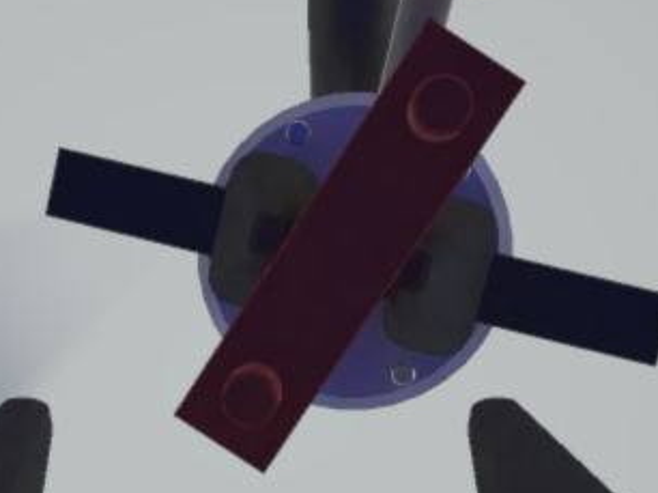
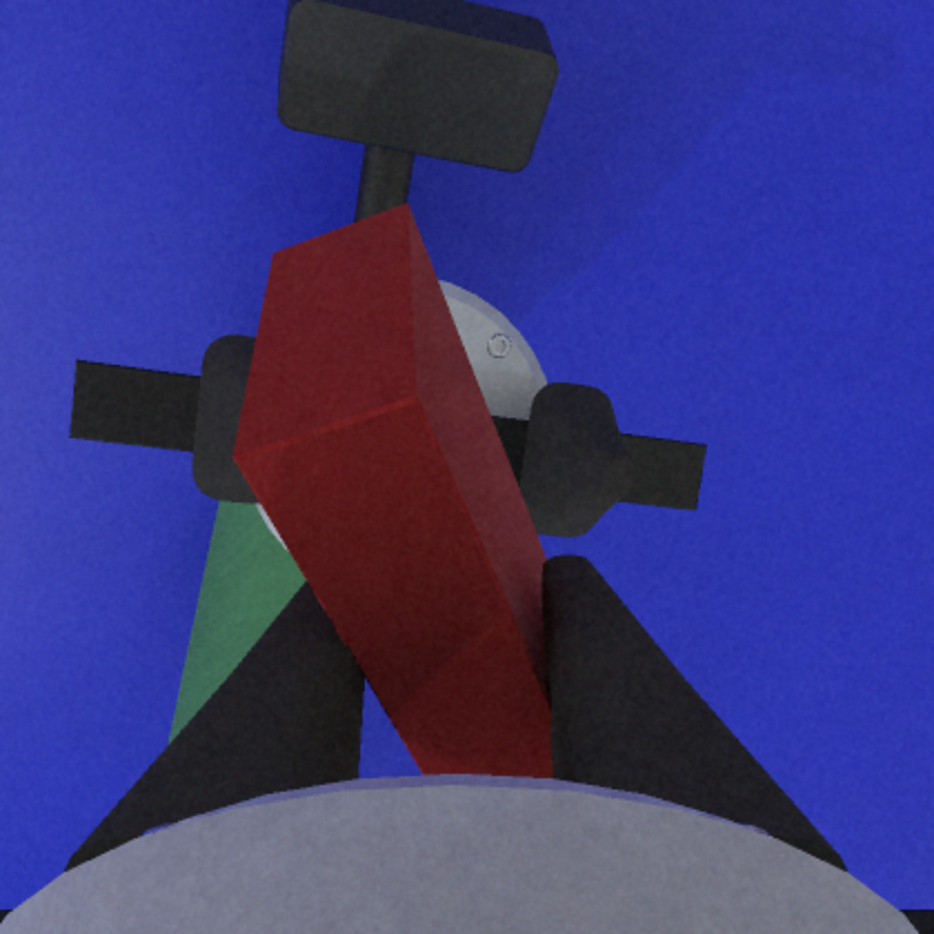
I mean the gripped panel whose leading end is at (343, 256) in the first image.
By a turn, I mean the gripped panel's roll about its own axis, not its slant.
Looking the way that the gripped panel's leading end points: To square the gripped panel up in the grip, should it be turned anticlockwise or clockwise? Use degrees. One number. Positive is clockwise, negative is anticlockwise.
+19.4

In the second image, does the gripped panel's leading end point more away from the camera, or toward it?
away
